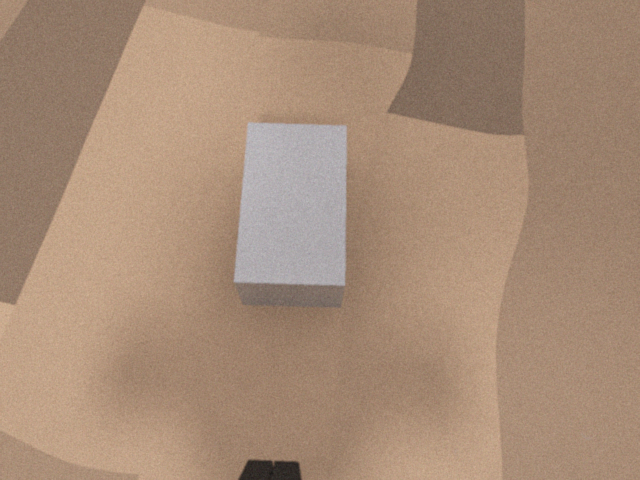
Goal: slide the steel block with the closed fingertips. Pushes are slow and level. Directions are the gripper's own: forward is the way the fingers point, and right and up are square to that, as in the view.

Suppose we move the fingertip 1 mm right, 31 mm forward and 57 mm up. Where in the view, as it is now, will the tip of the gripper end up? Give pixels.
(290, 257)

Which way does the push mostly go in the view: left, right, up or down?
up

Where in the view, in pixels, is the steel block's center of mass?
(294, 215)

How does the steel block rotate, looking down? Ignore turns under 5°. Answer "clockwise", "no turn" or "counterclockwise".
no turn

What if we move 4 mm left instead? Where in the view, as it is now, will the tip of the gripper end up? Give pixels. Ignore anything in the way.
(256, 478)
